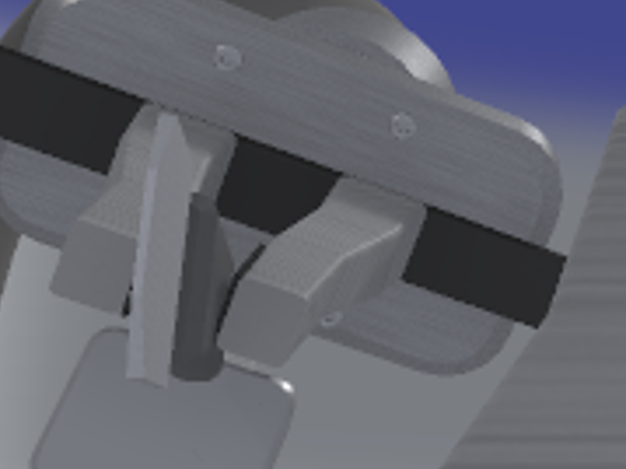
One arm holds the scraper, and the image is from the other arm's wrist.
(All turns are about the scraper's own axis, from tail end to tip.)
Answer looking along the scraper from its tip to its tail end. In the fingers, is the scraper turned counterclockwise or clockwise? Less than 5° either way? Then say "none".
counterclockwise

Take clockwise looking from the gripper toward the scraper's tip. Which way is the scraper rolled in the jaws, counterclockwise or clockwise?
clockwise

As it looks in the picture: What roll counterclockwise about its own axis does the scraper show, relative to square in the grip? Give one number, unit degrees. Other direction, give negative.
16
